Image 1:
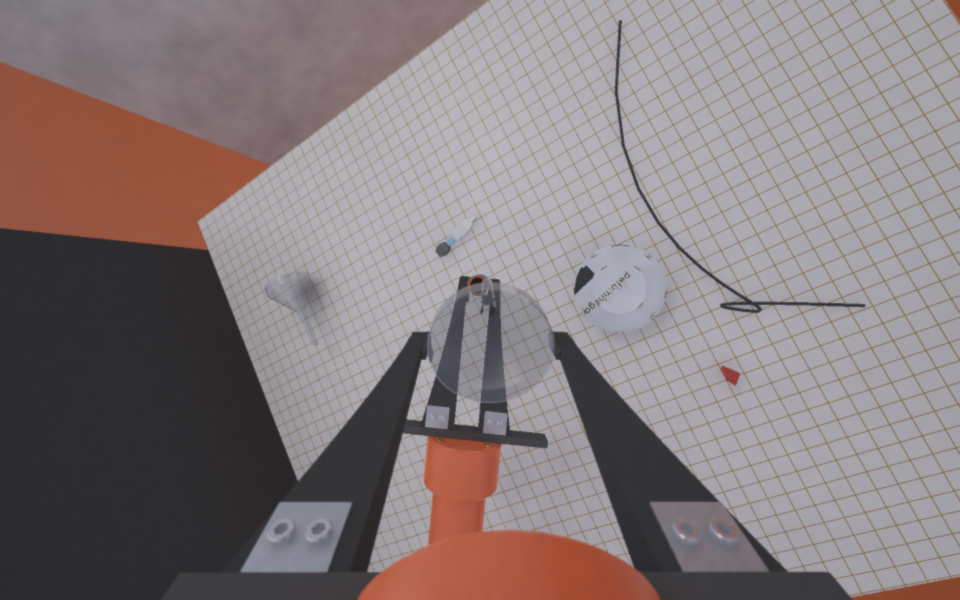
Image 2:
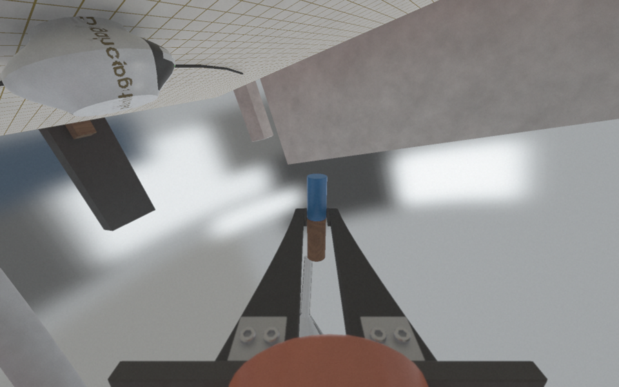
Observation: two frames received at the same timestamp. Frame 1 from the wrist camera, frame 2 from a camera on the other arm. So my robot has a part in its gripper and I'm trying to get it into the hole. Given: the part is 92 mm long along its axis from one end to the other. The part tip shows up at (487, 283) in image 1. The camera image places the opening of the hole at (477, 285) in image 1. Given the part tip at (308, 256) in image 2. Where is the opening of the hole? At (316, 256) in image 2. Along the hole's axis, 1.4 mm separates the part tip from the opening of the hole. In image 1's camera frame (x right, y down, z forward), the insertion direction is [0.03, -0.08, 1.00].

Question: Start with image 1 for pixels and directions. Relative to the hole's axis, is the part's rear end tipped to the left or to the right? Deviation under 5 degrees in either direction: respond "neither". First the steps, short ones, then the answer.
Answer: Tip at (487, 283)
50 mm back along its center line: (488, 313)
If it were straight, that would be at (485, 286)
The difference has a component of 2.9 px to the right
At about 1.84 px/mm, that's 2.9 / 1.84 = 1.6 mm
Its rear end leans asin(1.6 / 50) = 2° that way, so its tip points to the left
Answer: neither
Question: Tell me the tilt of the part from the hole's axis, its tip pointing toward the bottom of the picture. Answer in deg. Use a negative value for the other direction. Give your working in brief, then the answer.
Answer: Tip at (487, 283)
50 mm back along its center line: (488, 313)
If it were straight, that would be at (485, 286)
The difference has a component of 26.8 px toward the bottom of the picture
At about 1.83 px/mm, that's 26.8 / 1.83 = 14.6 mm
Its rear end leans asin(14.6 / 50) = 17° that way, so its tip points toward the top of the picture
Answer: -17
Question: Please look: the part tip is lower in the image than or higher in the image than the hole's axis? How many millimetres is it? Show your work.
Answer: Tip at (487, 283), hole at (477, 285)
Gap along the axis ≈ 1.4 mm
Pushed straight in, it lands at (487, 283)
Its miss has a component of 2.0 px toward the top of the picture
Scale that way ≈ 1.48 px/mm
Offset = 2.0 / 1.48 = 1.4 mm
Answer: 1.4 mm higher
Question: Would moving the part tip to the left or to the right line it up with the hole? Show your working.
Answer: Tip at (487, 283), hole at (477, 285)
Gap along the axis ≈ 1.4 mm
Pushed straight in, it lands at (487, 283)
Its miss has a component of 9.2 px to the right
Scale that way ≈ 1.48 px/mm
Offset = 9.2 / 1.48 = 6.2 mm
Answer: left
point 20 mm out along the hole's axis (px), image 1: (476, 286)
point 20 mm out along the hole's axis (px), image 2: (316, 278)
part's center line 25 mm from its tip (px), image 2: (306, 287)
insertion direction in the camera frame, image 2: [0.00, -0.95, -0.33]
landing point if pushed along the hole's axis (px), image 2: (308, 255)
